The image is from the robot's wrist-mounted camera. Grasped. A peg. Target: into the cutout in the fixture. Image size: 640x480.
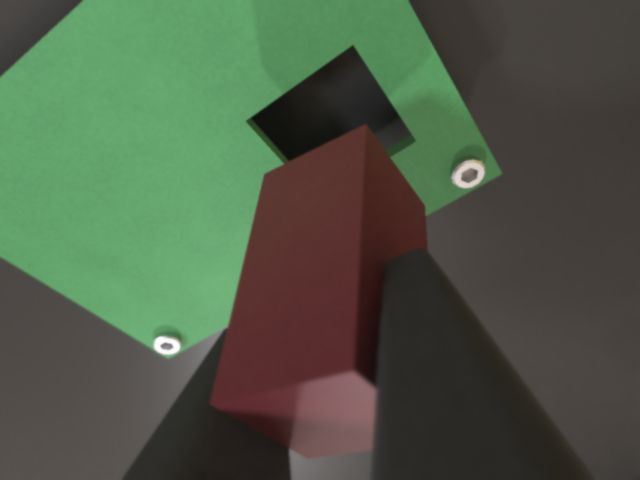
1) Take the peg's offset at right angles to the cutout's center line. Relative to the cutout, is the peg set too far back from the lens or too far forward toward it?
Too far back from the lens, 4.3 mm.
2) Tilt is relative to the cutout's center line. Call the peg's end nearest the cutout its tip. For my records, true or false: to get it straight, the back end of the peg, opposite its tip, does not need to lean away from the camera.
True
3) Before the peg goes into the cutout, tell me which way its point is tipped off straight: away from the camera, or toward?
Toward
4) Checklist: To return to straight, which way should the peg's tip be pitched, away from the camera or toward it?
The tip should be pitched 6° away from the camera.
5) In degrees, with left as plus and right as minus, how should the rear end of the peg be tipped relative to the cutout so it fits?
-12°
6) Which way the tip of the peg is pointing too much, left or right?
It points too much to the right.
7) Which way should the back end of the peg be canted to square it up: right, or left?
It should be canted right.
